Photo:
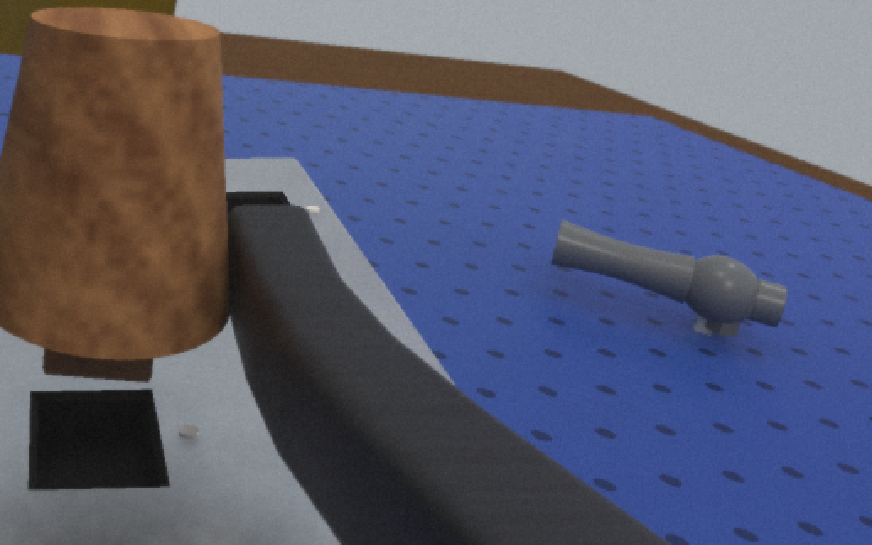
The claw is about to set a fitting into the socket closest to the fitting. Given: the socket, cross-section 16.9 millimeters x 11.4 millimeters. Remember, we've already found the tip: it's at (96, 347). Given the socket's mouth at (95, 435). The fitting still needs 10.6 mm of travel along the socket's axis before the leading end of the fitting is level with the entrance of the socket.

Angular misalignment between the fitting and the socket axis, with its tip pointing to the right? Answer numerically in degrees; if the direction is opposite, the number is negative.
-5

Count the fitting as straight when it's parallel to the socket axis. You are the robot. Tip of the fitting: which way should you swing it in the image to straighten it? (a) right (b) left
a

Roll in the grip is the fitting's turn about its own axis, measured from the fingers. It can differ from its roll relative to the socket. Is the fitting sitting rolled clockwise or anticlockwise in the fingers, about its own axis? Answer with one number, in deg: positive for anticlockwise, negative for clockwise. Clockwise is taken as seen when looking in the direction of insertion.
0

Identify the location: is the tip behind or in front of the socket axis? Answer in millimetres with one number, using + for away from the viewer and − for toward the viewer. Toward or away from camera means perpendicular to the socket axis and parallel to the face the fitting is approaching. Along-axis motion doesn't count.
-2.6

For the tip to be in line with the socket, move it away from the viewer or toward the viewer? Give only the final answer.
away

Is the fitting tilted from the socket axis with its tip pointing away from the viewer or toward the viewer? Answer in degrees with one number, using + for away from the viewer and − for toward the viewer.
-4

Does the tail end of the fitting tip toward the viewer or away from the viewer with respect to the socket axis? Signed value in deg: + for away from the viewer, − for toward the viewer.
4

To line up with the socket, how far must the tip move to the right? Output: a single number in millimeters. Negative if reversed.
-0.1

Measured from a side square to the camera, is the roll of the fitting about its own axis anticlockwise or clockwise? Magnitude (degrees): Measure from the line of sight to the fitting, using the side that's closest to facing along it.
anticlockwise, 2°

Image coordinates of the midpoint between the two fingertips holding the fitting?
(103, 250)

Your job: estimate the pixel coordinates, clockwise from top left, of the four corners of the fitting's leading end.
(50, 316), (141, 323), (148, 382), (44, 374)

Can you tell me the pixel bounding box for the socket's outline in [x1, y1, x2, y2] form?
[36, 392, 160, 485]

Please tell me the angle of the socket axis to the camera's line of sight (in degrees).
60°

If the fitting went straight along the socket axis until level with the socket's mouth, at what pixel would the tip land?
(96, 449)

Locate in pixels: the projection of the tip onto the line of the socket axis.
(95, 335)

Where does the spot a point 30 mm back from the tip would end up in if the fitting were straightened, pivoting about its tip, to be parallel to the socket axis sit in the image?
(96, 37)
